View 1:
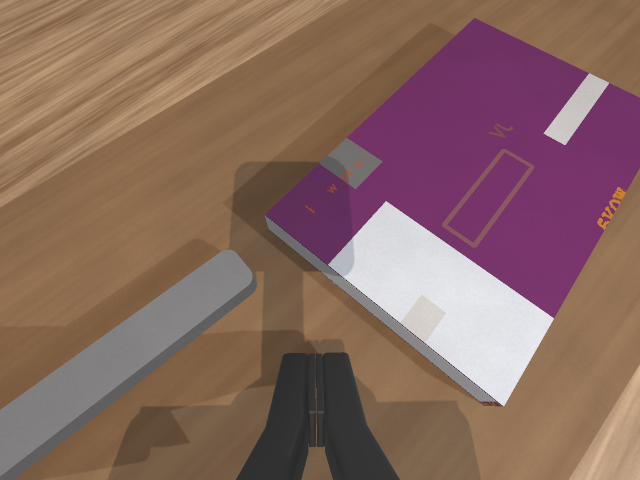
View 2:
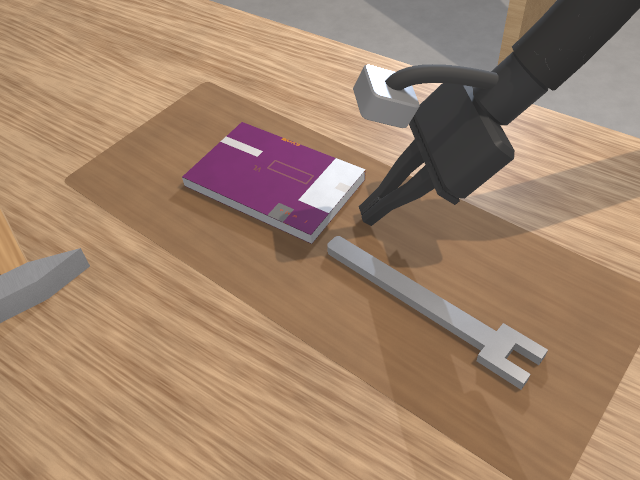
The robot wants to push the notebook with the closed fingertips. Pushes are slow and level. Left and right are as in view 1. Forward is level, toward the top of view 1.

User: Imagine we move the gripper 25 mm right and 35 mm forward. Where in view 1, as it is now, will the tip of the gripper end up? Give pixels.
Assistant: [384, 265]

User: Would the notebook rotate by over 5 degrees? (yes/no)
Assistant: no

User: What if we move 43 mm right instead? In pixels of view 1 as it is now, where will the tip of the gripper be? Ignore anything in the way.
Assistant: [447, 370]

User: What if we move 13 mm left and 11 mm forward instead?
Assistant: [276, 334]

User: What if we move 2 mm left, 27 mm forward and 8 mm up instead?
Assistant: [310, 279]
